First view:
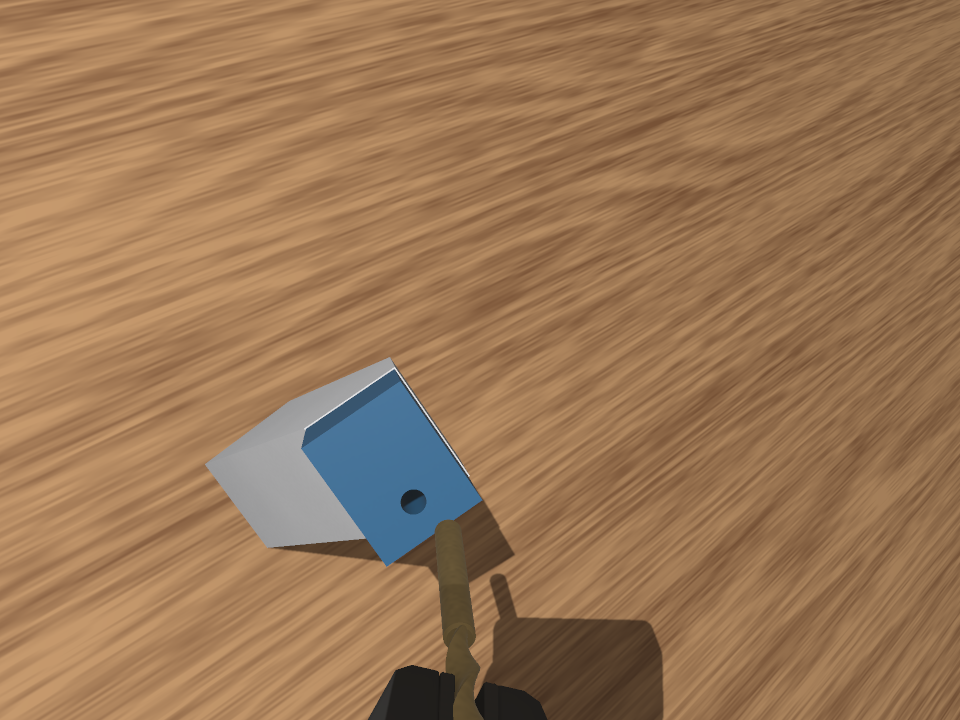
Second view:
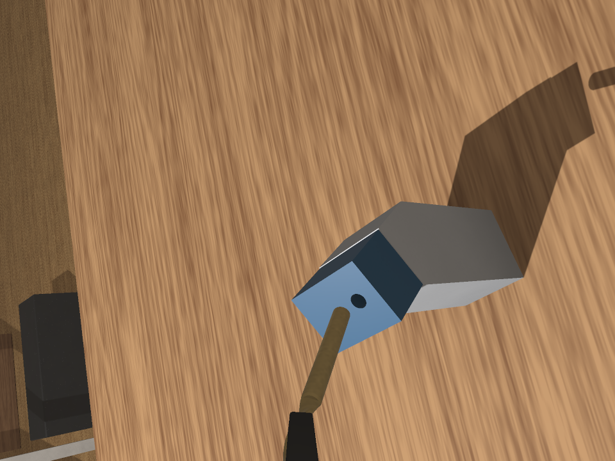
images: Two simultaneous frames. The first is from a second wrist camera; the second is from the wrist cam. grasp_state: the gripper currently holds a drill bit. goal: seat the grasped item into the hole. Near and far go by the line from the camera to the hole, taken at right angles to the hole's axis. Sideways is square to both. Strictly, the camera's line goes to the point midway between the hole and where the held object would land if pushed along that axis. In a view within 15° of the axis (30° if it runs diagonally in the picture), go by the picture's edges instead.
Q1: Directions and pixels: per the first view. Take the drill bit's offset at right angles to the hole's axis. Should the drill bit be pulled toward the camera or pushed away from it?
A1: pulled

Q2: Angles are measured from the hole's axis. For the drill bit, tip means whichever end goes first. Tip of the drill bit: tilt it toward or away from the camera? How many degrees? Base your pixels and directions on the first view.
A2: Away, 10°

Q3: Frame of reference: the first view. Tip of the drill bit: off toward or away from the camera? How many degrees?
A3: Toward, 10°

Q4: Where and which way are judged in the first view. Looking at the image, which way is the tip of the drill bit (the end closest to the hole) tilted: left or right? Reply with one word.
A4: right

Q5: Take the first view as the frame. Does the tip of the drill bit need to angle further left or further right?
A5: Further left

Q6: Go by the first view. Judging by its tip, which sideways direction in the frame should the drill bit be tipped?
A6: Left

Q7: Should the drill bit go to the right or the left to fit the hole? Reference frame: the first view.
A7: It should go to the left.

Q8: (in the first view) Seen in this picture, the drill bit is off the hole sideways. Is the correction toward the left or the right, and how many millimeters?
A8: Toward the left, 4.3 mm
